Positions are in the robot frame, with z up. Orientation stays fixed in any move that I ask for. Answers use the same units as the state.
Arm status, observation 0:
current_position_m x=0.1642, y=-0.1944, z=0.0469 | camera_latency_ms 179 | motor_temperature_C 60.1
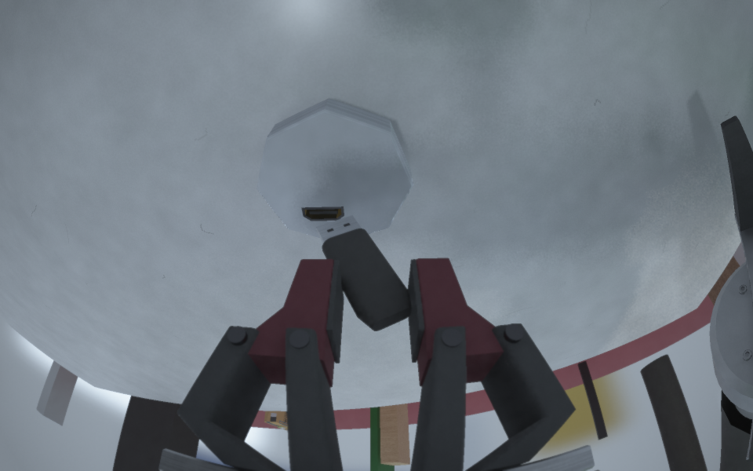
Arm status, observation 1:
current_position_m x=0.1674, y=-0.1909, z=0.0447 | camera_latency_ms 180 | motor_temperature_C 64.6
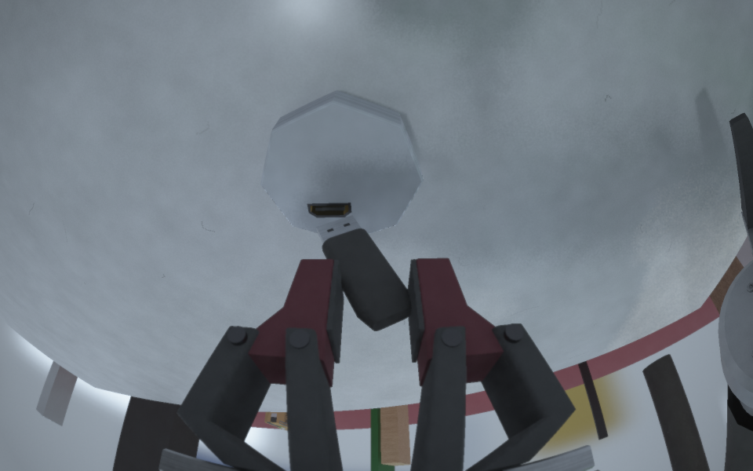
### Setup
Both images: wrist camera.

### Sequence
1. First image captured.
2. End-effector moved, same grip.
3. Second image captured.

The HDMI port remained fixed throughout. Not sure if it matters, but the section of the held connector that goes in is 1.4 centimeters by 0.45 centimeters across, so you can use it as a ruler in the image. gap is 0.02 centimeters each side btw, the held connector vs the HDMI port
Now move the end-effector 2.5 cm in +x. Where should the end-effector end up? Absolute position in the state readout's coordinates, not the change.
x=0.1924, y=-0.1909, z=0.0447
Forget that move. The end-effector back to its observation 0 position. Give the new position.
x=0.1642, y=-0.1944, z=0.0469
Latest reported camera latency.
180 ms
